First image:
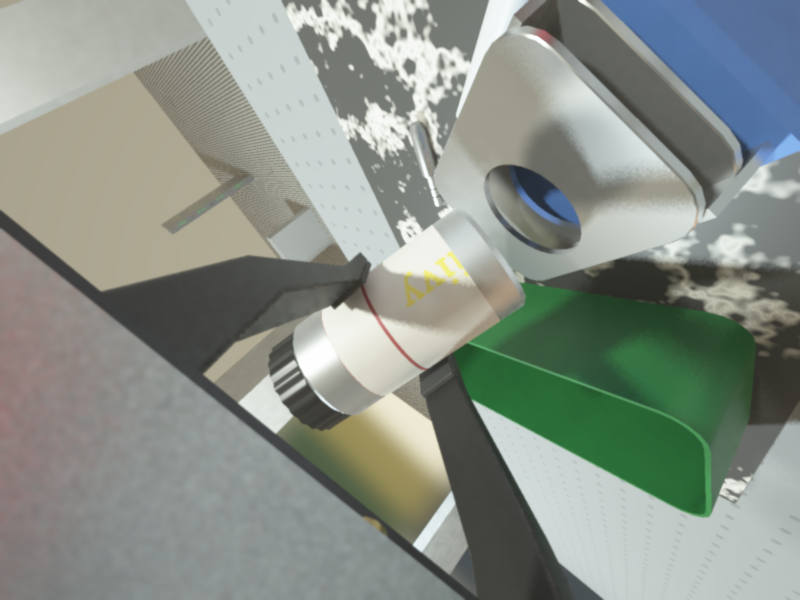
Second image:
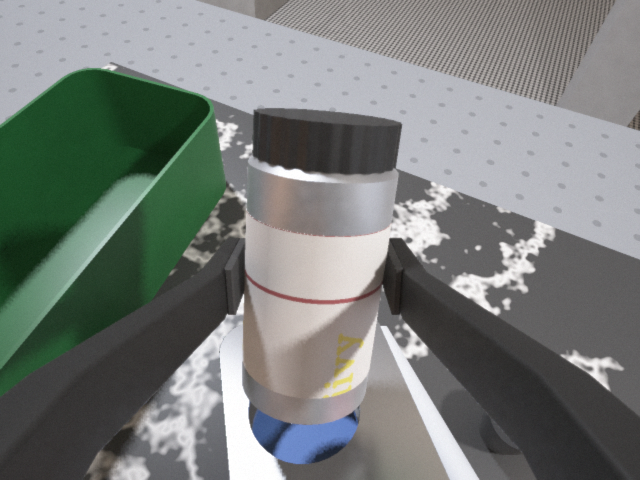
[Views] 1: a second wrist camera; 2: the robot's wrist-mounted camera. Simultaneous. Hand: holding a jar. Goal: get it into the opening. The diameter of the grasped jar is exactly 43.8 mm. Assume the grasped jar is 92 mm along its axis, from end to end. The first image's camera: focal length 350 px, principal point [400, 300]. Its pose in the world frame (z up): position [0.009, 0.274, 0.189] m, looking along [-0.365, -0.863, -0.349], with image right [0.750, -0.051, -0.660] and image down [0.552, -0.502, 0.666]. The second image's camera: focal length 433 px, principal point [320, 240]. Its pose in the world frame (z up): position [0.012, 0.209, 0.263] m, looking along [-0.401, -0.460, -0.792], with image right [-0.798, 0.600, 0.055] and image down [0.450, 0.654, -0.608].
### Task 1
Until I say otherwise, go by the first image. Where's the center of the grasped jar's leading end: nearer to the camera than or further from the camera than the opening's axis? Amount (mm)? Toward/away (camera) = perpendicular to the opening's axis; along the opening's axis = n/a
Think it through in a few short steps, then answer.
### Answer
The first image: leading end at [492, 253], opening at [528, 212]
The second image: leading end at [304, 382], opening at [304, 405]
Let g be the gap along the axis, d the offset away from the first image's camera, and s the offset to the right in the first image
s ≈ 1.1 mm
In the first image it looks 18.7 mm out along the axis: 0.86 g + 0.51 d = 18.7
In the second image it looks 7.6 mm out along the axis: 0.49 g + 0.84 d - 0.24 s = 7.6
Solving: g = 24.8 mm, d = -5.1 mm
=> Nearer, 5.1 mm

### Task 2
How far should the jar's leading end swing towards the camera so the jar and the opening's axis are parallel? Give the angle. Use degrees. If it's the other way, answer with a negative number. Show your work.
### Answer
If it were straight, the jar would be seen about 67° from end-on
It's seen about 84° from end-on
Its back end leans 84 - 67 = 17° further from the camera, so its leading end points nearer to the camera
=> -17

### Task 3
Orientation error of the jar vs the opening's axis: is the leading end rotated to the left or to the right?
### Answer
Right
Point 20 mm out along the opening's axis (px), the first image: [494, 247]
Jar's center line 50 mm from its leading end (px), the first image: [385, 328]
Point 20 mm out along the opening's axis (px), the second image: [303, 377]
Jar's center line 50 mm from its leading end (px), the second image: [315, 252]
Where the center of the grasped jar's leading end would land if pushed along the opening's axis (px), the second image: [305, 417]
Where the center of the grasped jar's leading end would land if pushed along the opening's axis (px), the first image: [535, 209]
